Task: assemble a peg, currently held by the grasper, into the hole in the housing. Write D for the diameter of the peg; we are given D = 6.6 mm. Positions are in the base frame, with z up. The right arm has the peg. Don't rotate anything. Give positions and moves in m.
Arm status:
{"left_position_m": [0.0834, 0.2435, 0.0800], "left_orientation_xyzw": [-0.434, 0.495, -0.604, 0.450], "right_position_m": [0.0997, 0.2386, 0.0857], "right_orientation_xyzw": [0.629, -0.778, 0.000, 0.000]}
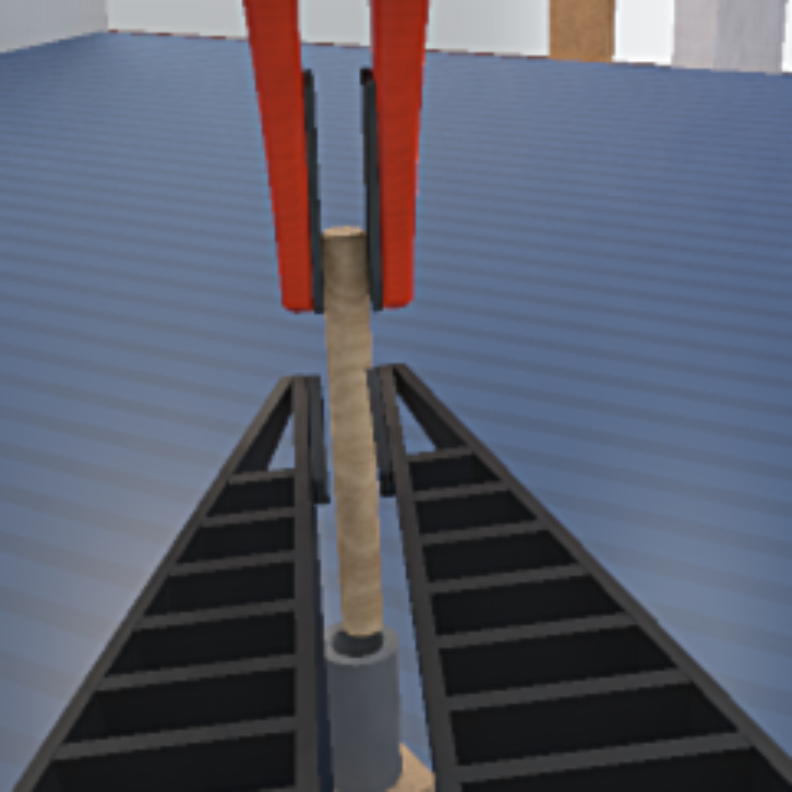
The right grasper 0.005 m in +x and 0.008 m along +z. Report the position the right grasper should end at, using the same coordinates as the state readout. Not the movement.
[0.1047, 0.2386, 0.0937]
